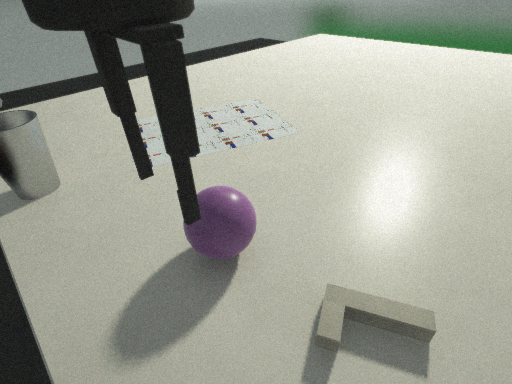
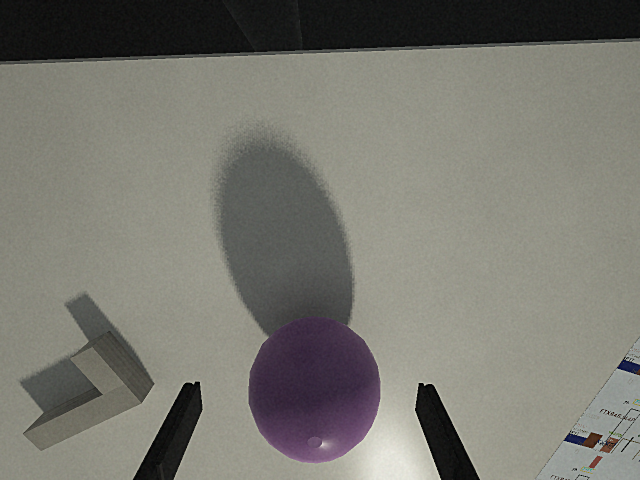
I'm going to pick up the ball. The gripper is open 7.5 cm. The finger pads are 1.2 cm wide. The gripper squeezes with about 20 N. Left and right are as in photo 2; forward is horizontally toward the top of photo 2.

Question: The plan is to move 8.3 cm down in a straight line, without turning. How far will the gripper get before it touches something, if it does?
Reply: All the way
